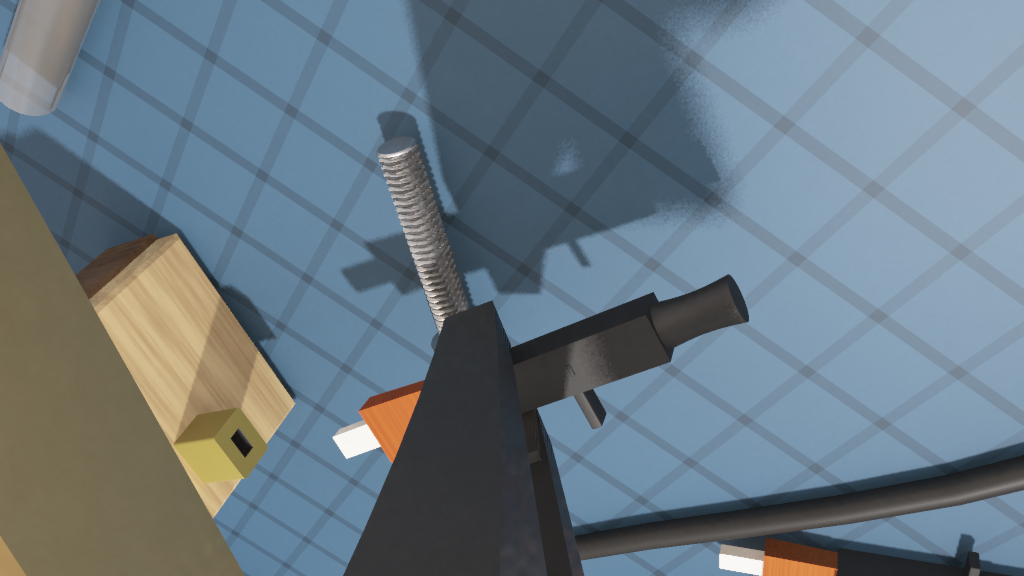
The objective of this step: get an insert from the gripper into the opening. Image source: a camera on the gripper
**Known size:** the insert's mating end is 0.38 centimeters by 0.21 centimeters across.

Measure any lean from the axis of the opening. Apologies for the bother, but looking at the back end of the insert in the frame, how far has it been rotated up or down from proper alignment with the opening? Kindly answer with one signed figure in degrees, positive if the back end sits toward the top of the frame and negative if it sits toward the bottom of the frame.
+10°
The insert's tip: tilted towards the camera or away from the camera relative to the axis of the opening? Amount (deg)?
Towards, 1 degree
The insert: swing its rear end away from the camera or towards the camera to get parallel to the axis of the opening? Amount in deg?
Towards, 1 degree
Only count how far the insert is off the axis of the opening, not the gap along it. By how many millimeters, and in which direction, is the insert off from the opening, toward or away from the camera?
2 mm toward the camera
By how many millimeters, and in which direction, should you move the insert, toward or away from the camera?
2 mm away from the camera
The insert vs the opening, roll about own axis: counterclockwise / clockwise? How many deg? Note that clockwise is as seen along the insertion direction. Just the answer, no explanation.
Clockwise, 10 degrees
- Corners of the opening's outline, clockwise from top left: (238, 428), (252, 446), (245, 457), (231, 438)
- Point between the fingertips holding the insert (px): (499, 377)
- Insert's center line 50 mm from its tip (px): (654, 328)
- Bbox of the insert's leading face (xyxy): [332, 429, 352, 458]
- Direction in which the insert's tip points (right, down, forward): [-0.83, 0.36, 0.44]
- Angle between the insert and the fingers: 71 degrees
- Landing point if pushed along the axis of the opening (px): (231, 459)
